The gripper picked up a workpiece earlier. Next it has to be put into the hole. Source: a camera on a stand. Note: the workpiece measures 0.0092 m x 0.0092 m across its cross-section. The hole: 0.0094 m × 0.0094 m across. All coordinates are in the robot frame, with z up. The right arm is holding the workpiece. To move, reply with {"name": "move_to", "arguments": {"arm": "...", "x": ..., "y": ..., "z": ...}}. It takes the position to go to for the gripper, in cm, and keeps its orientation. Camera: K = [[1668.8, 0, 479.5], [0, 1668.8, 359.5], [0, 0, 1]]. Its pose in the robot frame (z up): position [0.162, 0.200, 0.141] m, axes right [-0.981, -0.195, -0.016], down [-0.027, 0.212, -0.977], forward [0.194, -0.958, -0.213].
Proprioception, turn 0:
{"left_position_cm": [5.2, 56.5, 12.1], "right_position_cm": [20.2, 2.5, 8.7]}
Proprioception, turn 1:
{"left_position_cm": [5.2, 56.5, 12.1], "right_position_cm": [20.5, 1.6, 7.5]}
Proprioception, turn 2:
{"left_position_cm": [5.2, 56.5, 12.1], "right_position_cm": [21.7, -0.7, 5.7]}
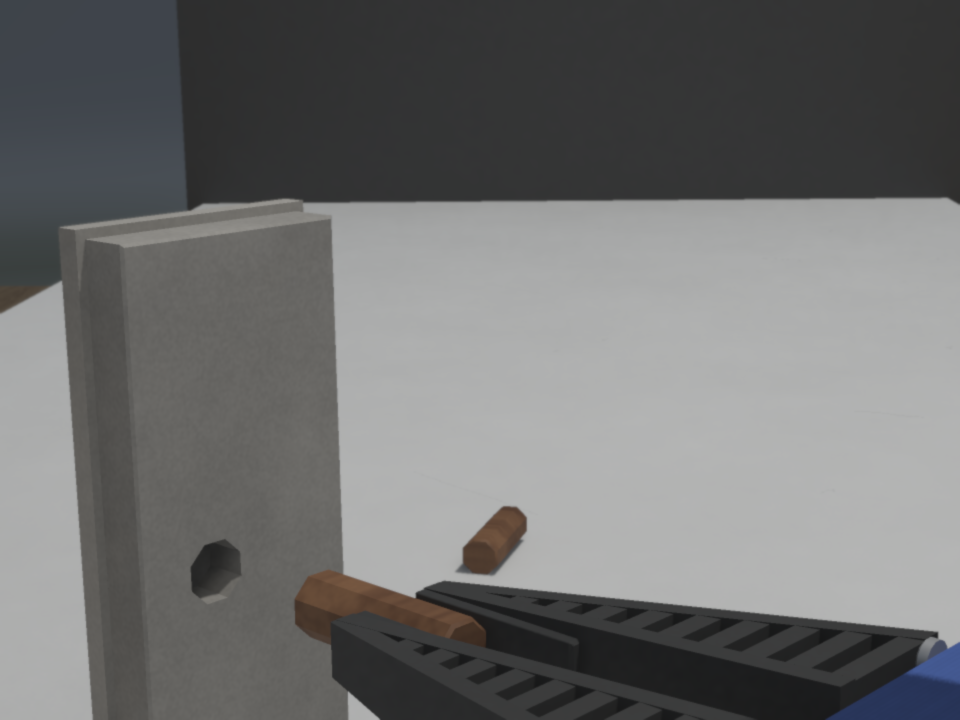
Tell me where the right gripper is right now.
[21.7, -0.7, 5.7]
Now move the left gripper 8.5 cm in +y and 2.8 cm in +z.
{"name": "move_to", "arguments": {"arm": "left", "x": 5.2, "y": 65.0, "z": 14.9}}
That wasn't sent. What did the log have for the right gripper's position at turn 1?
[20.5, 1.6, 7.5]
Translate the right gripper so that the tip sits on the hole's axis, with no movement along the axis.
{"name": "move_to", "arguments": {"arm": "right", "x": 21.7, "y": -0.6, "z": 5.7}}
